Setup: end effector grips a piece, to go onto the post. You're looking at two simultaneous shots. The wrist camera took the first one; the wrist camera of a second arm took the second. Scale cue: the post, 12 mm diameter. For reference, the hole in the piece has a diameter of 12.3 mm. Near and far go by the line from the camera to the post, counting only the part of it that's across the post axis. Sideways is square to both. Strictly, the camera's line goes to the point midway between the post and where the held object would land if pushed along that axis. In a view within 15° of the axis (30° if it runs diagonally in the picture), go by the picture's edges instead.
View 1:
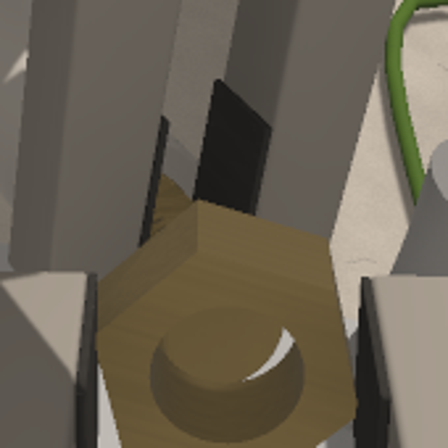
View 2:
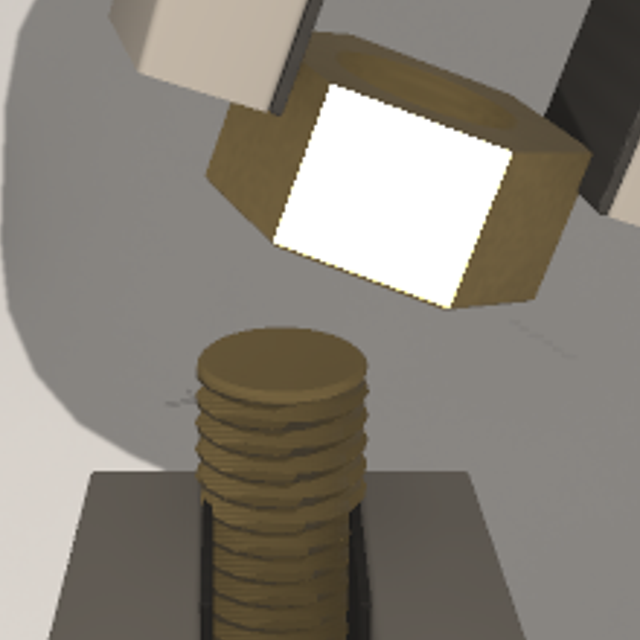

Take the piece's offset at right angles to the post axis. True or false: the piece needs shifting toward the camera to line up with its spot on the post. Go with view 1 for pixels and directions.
False
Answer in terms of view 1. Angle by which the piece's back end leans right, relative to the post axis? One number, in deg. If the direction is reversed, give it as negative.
-17
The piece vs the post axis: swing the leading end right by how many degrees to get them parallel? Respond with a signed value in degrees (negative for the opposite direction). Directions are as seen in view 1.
-17
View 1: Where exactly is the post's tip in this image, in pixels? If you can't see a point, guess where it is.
x=226, y=330
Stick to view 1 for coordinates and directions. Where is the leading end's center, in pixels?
x=225, y=318
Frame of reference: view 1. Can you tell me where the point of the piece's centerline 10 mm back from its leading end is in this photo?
x=227, y=375
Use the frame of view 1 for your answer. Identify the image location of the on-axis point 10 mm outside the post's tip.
x=267, y=379
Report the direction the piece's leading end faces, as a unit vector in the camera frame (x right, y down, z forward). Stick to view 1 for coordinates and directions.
[0.02, -0.47, 0.88]
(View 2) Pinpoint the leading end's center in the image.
x=368, y=241
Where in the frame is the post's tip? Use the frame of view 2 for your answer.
x=282, y=358
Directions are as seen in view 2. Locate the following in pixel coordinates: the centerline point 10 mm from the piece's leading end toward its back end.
x=425, y=92
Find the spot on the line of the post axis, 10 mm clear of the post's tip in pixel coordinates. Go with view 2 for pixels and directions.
x=283, y=217
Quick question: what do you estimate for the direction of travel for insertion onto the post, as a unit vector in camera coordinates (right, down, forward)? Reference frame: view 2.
[0.00, 0.89, 0.46]
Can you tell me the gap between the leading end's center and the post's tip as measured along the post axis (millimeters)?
11 mm
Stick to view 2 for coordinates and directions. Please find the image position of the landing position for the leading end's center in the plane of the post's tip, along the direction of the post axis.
x=363, y=393
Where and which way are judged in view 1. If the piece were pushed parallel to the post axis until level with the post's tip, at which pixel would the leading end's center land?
x=183, y=269
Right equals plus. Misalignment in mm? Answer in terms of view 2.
5 mm
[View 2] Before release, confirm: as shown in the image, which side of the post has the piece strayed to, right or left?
Right
